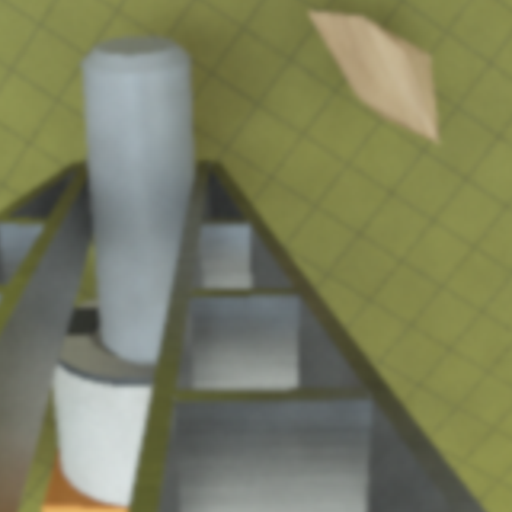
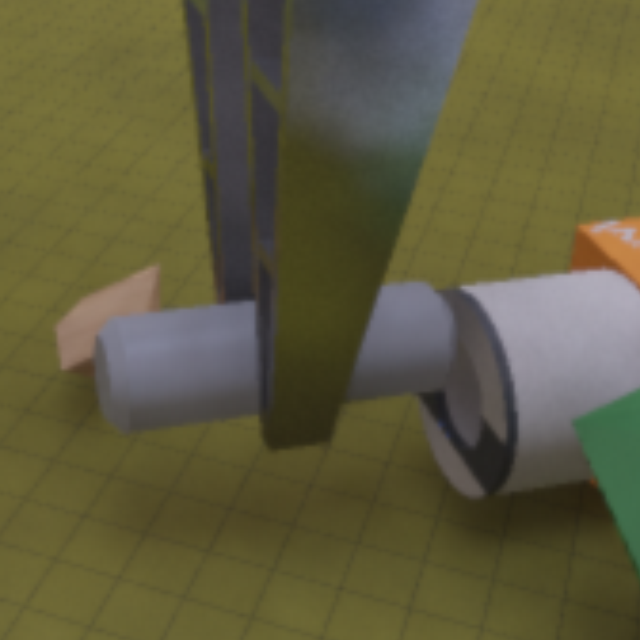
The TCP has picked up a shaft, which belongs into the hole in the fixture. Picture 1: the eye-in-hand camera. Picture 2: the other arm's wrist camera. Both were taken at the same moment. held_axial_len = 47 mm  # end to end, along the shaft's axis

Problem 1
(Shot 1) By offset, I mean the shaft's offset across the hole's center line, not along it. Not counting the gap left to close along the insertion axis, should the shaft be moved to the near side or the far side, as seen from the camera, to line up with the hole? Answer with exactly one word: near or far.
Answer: far
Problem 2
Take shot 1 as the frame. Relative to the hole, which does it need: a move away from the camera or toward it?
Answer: away
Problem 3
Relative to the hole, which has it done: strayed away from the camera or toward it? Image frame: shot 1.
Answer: toward
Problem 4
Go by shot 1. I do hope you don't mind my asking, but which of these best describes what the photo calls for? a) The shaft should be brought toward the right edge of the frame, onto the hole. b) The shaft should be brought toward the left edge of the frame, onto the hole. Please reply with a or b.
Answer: b
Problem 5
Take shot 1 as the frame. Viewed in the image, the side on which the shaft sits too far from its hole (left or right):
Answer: Right
